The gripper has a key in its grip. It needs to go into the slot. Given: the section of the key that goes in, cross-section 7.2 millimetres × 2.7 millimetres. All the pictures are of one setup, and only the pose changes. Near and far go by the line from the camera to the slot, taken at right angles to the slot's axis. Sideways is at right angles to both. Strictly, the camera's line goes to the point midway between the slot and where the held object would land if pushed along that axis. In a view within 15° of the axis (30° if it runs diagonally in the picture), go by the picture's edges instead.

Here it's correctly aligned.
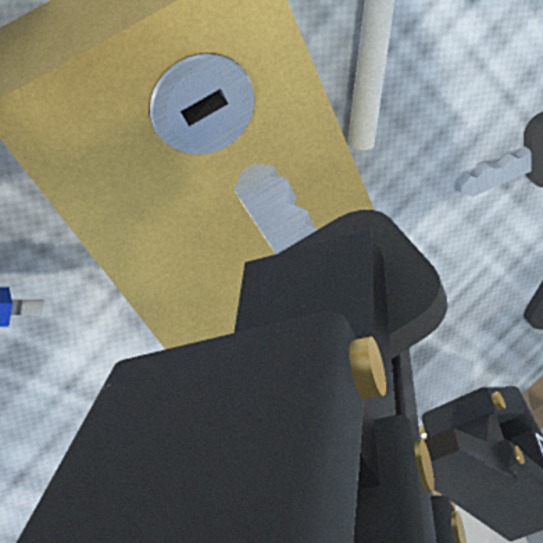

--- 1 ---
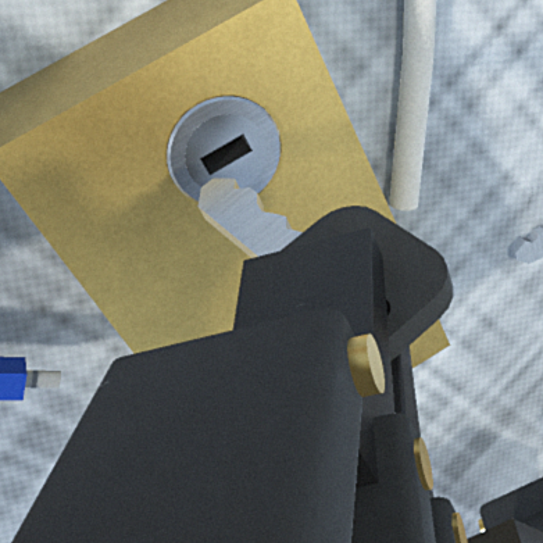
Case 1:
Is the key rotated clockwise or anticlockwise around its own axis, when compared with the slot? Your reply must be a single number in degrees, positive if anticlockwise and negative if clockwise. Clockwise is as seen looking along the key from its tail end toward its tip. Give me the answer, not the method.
0

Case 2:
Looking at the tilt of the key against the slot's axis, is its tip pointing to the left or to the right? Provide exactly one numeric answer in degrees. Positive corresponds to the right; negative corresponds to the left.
-17

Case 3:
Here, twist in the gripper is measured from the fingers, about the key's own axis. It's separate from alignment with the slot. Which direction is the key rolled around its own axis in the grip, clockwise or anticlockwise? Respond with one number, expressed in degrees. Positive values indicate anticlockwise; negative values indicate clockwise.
-1

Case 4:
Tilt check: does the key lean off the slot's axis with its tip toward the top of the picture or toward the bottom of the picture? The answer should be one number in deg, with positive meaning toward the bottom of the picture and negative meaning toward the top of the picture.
-5
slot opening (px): (226, 154)

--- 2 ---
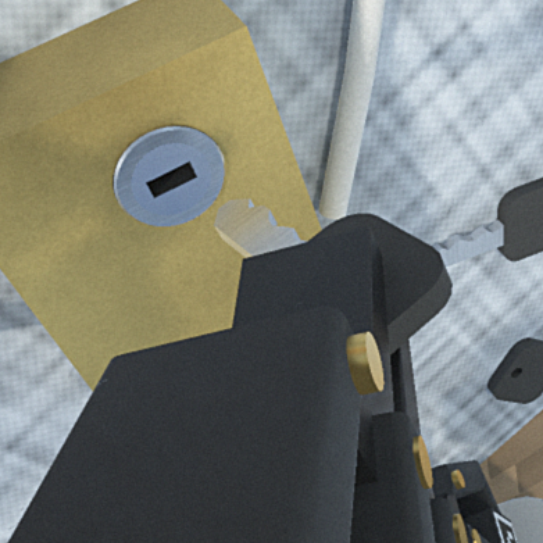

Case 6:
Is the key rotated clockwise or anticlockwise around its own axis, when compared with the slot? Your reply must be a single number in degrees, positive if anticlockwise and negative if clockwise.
5

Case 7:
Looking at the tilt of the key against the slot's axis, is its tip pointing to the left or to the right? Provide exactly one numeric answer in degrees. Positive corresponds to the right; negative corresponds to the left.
-12

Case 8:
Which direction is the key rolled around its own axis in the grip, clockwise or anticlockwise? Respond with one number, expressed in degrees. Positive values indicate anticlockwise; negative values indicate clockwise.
-1

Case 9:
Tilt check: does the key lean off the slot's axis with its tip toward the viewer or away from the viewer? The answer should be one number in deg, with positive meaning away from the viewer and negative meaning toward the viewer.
6
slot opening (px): (171, 179)

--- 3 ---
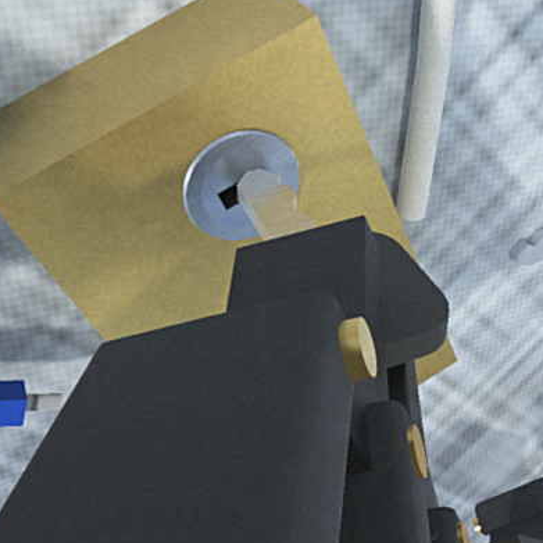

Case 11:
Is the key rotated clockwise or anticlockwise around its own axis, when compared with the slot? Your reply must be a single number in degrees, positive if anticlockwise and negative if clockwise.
-21

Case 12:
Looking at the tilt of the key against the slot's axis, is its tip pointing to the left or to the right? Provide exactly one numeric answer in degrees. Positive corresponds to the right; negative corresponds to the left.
0

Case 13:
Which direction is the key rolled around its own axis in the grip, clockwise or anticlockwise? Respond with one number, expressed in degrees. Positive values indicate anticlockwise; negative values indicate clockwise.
-21

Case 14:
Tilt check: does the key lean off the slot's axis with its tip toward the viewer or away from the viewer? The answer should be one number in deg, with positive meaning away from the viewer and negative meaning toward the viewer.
-3
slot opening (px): (244, 189)

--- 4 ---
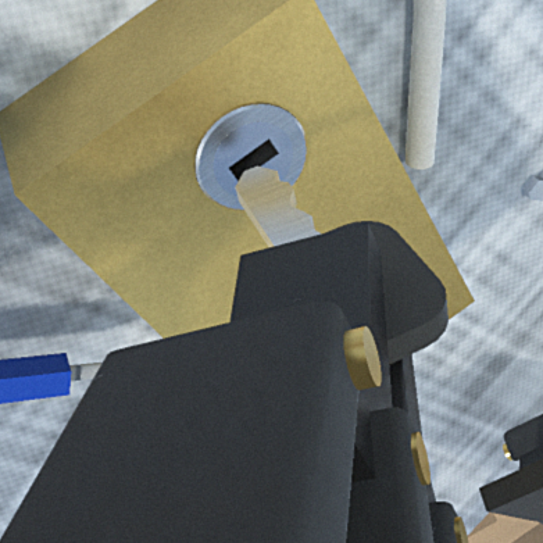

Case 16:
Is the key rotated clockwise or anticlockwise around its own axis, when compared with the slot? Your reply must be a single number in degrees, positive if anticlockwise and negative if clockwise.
-18

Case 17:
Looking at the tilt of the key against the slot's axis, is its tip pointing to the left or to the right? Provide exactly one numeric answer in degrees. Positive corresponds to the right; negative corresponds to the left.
0

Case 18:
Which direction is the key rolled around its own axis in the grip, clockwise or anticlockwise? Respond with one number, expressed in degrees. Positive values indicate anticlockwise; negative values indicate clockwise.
-11

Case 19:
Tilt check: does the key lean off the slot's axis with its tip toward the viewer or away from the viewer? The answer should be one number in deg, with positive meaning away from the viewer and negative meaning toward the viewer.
0
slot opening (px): (253, 160)

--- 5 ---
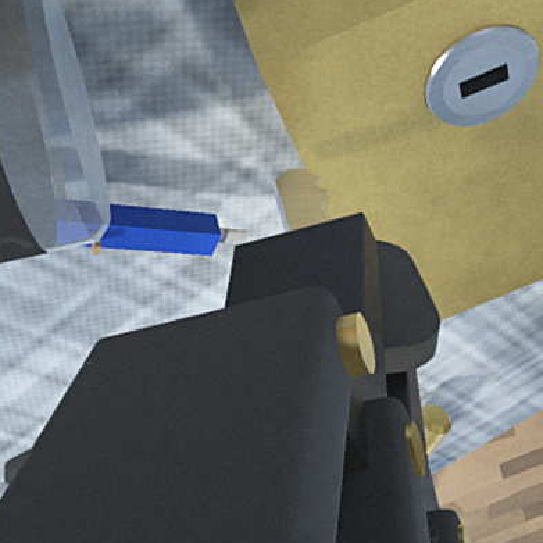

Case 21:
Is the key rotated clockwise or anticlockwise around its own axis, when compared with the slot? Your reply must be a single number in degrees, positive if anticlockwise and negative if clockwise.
-23

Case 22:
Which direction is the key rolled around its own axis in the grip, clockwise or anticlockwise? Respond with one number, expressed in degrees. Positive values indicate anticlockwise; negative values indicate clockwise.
-23

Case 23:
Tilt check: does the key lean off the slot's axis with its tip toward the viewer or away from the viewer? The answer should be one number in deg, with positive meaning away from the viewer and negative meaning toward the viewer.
15
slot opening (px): (484, 81)

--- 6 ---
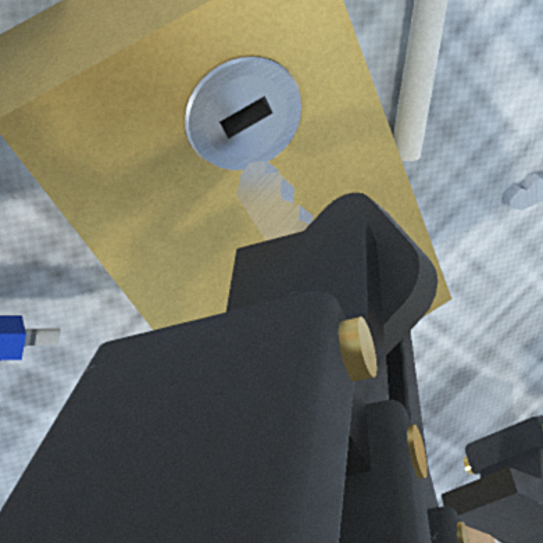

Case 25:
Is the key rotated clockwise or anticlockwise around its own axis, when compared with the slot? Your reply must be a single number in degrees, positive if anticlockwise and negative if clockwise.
21

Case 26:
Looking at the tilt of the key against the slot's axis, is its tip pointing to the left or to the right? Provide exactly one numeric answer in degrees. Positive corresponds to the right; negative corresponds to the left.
0

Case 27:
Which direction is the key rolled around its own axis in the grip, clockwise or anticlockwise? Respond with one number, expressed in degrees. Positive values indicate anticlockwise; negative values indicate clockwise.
21

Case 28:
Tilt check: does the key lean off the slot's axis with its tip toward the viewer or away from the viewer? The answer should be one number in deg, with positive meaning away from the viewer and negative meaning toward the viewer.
1
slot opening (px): (246, 117)

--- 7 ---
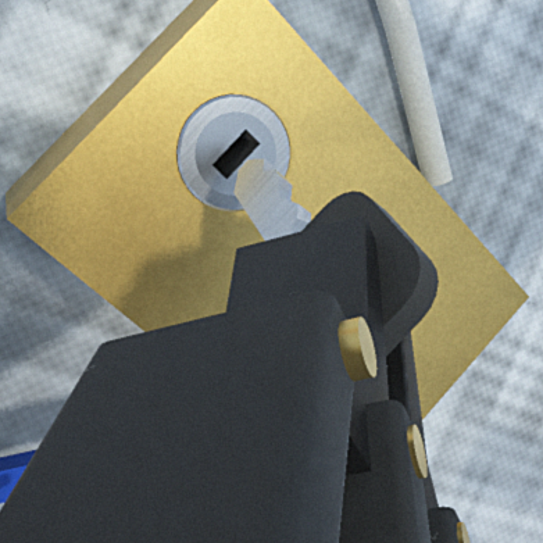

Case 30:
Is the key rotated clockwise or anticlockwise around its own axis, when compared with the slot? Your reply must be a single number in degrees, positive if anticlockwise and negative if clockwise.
7

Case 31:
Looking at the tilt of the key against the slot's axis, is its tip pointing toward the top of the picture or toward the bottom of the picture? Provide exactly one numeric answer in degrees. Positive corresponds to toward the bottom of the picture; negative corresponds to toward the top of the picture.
-18

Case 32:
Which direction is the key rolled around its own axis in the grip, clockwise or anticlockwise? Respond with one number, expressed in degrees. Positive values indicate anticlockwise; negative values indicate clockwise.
21

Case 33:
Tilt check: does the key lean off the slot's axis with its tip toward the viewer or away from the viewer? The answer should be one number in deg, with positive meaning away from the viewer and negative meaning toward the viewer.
-13
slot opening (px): (236, 154)
